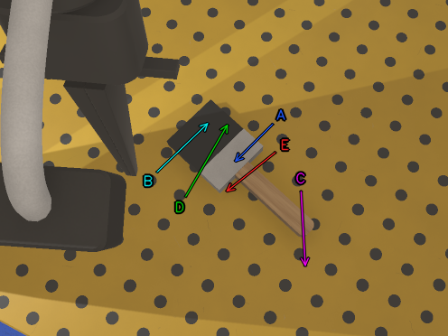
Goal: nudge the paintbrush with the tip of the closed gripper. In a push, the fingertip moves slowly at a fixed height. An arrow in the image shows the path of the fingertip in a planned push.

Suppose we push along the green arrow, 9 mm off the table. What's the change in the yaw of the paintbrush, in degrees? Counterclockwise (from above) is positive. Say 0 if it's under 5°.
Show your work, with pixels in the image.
The push goes from (185, 196) to (227, 125).
In the image, it goes mostly up.
The center of mass is at (234, 163).
The push's line passes left of the center of mass.
Pushing up, left of the center of mass, turns it clockwise.
Answer: -35
